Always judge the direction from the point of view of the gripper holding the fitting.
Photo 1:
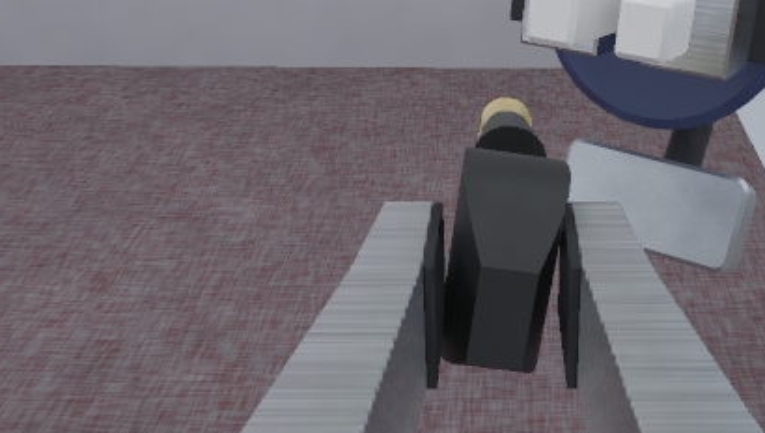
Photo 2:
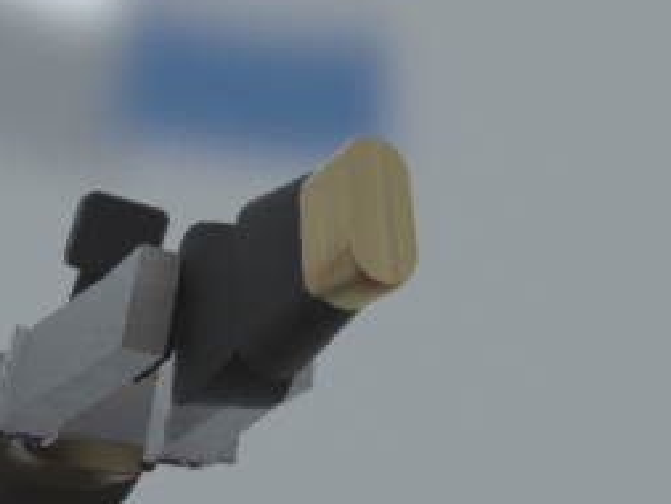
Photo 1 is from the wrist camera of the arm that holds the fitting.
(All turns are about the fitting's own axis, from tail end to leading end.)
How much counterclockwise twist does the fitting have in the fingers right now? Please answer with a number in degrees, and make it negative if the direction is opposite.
-8
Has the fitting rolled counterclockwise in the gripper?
no
